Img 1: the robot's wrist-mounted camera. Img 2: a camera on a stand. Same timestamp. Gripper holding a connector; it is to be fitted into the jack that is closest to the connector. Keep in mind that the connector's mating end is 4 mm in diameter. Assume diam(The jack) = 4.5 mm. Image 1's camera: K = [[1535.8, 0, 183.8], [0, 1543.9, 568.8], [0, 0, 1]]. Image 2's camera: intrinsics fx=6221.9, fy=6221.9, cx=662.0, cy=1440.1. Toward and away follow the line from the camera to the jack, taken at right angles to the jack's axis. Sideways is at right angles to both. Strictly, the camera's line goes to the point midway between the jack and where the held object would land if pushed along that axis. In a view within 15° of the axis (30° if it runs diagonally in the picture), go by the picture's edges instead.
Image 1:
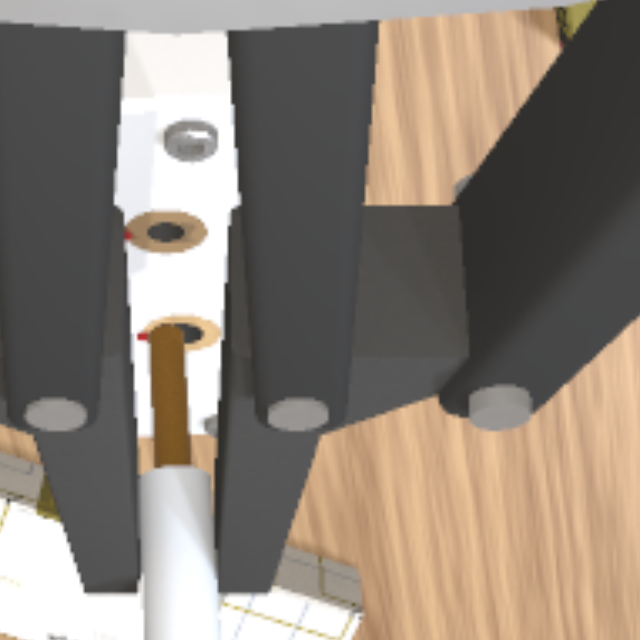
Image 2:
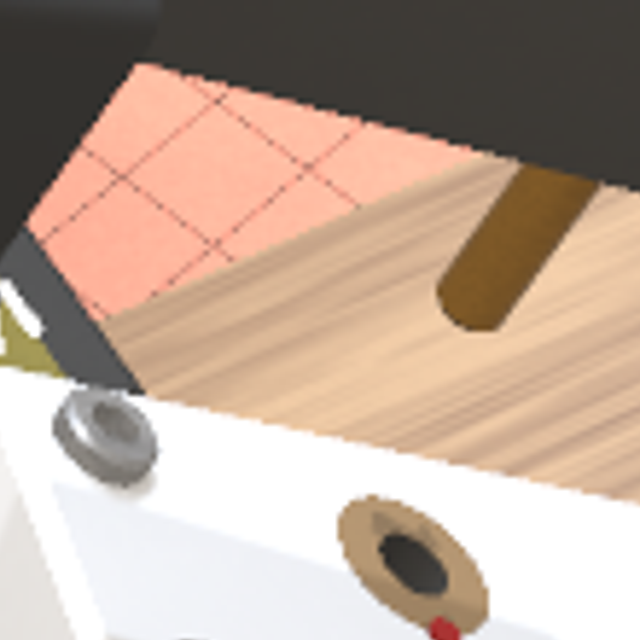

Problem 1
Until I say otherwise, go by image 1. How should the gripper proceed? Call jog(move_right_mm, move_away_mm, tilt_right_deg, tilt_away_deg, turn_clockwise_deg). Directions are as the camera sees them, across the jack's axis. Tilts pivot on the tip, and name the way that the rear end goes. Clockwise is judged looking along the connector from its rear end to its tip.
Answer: jog(0.0, 8.4, -3, 1, 0)
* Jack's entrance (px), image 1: (165, 232)
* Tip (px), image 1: (165, 329)
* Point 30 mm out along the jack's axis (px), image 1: (165, 467)
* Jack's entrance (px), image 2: (413, 565)
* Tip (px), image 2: (462, 313)
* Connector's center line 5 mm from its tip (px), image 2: (512, 243)
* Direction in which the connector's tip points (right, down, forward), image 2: [-0.53, 0.61, 0.59]
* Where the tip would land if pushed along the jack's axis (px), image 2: (287, 531)
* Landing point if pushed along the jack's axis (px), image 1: (165, 193)
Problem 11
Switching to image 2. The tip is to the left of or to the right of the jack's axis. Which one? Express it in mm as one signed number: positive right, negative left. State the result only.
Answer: -6
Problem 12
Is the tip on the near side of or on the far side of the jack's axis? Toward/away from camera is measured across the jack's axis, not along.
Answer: Near side
